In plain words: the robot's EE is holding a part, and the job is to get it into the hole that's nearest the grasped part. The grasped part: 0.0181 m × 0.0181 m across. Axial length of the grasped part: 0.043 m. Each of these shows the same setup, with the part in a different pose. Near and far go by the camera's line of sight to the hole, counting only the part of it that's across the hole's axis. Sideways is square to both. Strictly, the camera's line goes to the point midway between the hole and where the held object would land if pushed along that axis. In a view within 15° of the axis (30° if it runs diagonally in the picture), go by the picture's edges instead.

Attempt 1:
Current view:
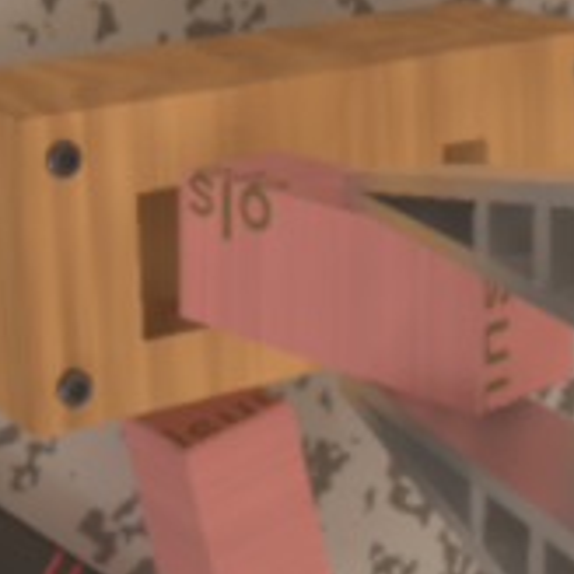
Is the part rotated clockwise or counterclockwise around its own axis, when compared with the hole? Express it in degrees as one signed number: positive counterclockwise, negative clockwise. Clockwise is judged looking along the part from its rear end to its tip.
-4
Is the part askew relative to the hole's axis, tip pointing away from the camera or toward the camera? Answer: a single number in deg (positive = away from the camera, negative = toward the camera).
-13
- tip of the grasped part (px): (226, 230)
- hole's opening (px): (203, 255)
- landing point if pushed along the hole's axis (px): (209, 222)

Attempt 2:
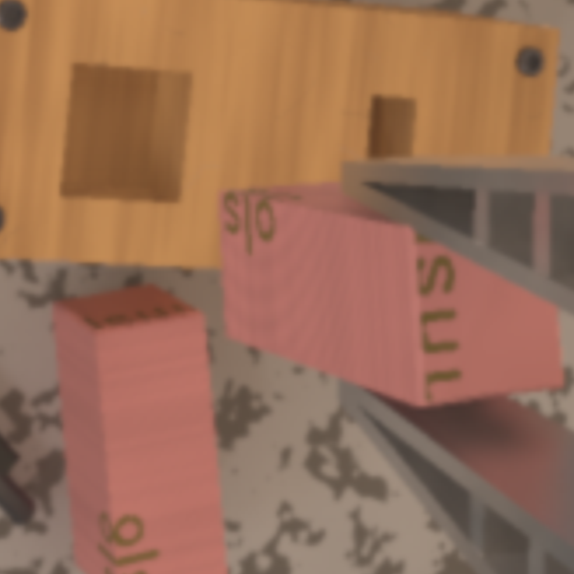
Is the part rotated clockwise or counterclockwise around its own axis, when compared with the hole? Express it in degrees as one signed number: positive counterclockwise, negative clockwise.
7
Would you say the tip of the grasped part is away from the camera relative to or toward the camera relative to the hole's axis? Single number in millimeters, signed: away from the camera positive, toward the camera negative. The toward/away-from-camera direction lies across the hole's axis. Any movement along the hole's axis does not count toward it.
13
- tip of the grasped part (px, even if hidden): (282, 256)
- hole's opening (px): (126, 133)
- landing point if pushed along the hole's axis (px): (182, 210)

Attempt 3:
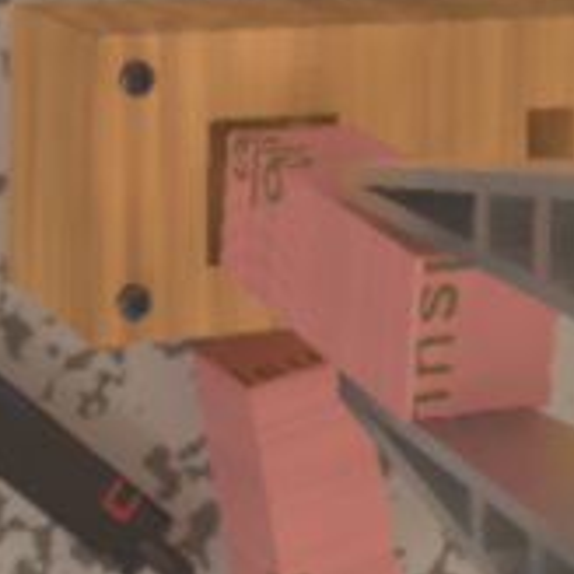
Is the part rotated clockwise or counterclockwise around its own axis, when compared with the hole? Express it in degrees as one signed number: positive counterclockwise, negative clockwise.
0
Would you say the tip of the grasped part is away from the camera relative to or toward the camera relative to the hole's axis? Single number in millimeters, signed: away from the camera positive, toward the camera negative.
0
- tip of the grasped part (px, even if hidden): (285, 195)
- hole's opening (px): (272, 188)
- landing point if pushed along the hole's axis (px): (272, 188)

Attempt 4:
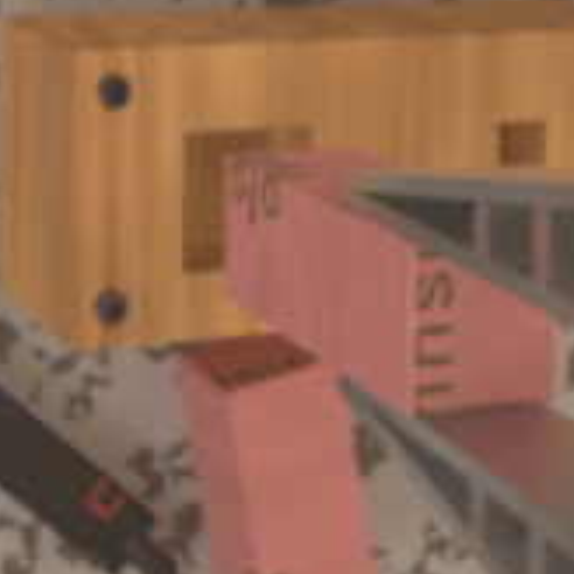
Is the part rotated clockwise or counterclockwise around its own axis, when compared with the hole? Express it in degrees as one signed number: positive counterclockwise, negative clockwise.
0
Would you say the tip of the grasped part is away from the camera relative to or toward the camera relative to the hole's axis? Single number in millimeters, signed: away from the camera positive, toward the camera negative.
0
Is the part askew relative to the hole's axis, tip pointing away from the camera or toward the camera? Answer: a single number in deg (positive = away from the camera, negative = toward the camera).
0
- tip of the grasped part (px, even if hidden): (287, 219)
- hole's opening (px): (247, 198)
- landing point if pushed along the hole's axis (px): (247, 198)

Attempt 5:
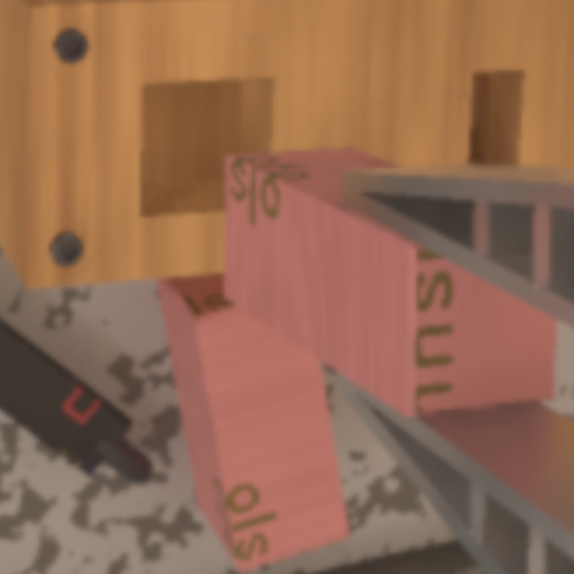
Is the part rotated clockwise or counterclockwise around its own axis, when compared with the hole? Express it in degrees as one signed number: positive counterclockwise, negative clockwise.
-2
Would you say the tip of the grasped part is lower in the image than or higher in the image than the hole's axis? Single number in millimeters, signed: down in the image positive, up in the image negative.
4
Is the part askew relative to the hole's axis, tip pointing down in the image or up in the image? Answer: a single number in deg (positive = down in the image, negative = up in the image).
7
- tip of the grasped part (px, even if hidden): (287, 219)
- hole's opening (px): (206, 146)
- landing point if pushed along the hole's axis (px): (239, 174)

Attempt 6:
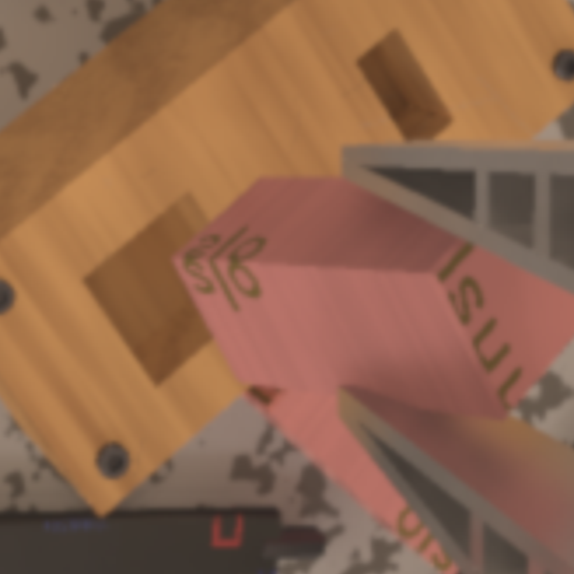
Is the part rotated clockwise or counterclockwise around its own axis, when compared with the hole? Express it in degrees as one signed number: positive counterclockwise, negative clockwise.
-7
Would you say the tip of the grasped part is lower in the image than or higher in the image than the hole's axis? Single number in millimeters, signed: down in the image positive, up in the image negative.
-5
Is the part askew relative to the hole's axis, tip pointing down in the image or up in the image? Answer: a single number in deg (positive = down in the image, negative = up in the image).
12
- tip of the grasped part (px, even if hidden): (246, 276)
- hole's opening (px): (172, 288)
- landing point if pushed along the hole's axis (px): (197, 246)

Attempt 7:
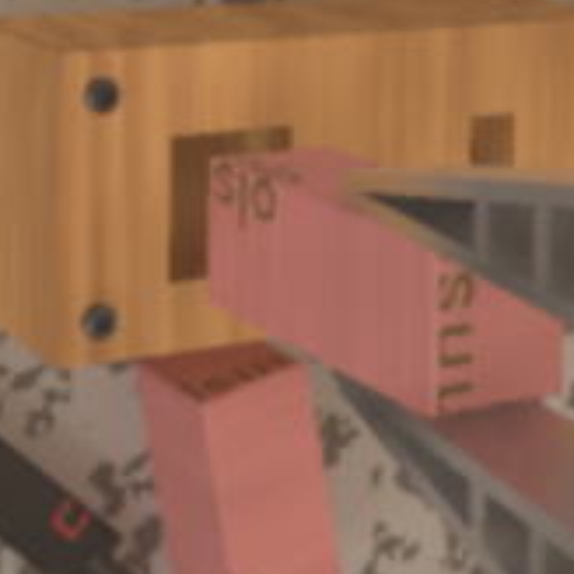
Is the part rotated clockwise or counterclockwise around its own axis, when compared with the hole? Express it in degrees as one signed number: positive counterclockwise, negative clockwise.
0
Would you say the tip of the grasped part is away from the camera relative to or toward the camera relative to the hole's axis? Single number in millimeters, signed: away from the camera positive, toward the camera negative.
2
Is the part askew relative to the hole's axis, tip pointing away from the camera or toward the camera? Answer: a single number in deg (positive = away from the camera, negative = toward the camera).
0
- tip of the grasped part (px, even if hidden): (266, 221)
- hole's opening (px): (231, 203)
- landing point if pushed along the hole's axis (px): (244, 212)

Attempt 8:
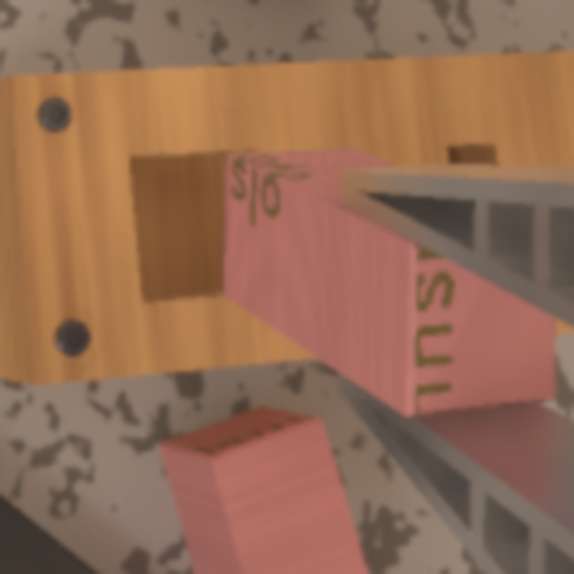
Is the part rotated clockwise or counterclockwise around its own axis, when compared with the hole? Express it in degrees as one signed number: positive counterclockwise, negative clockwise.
0
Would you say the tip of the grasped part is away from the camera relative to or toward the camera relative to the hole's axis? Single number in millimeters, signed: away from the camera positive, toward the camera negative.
6
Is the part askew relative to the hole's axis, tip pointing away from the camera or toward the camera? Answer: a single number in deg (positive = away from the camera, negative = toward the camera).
-1
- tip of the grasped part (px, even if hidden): (287, 219)
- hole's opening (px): (200, 224)
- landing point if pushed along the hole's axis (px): (241, 221)
